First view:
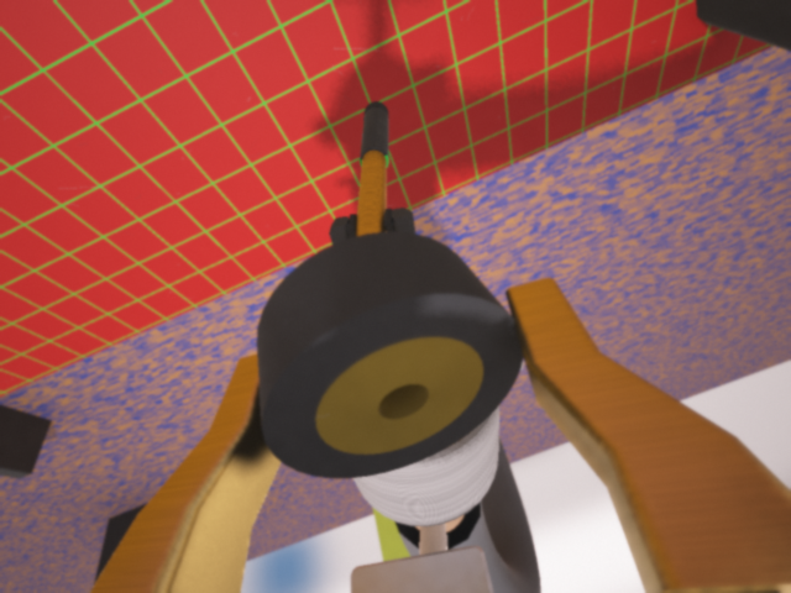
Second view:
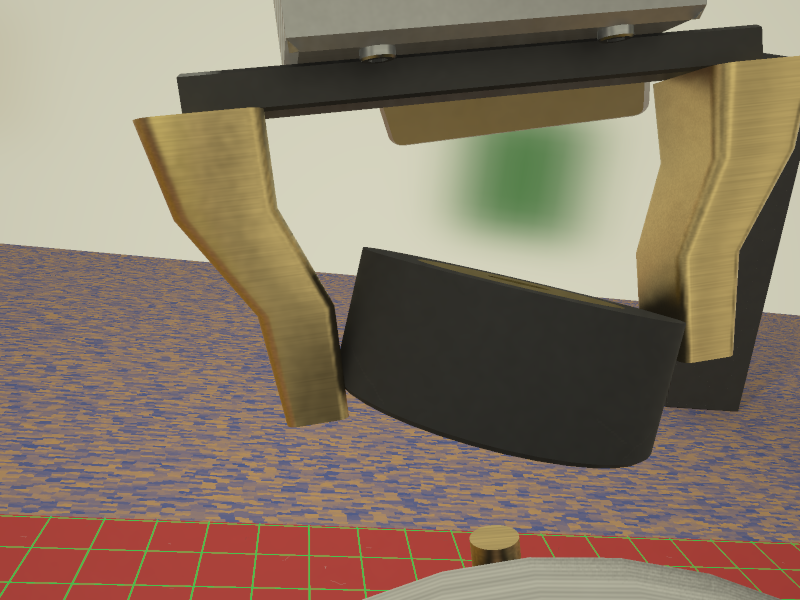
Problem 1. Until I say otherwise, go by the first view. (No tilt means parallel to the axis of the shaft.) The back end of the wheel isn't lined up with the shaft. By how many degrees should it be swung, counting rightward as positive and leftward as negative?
-17°
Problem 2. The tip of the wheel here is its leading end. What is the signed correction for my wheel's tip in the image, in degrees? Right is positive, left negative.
17°
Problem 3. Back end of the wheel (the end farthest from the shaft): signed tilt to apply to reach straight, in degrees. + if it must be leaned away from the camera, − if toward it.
9°
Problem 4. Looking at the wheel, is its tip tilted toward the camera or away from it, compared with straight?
away
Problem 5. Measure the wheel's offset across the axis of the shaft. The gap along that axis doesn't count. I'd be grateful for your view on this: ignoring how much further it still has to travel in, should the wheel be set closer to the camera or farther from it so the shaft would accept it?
closer
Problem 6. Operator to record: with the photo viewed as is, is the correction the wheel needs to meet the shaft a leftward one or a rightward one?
Leftward
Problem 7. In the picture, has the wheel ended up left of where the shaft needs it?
No
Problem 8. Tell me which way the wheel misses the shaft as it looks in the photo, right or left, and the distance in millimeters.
Right, 1.6 millimeters
